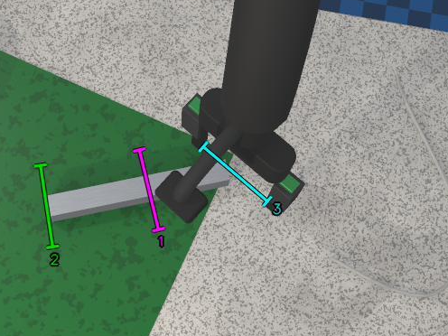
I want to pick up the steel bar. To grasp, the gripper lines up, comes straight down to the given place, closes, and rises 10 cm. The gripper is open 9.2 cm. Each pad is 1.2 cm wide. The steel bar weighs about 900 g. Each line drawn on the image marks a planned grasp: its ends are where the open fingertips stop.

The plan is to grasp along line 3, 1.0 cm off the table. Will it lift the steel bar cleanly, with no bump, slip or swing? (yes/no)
no
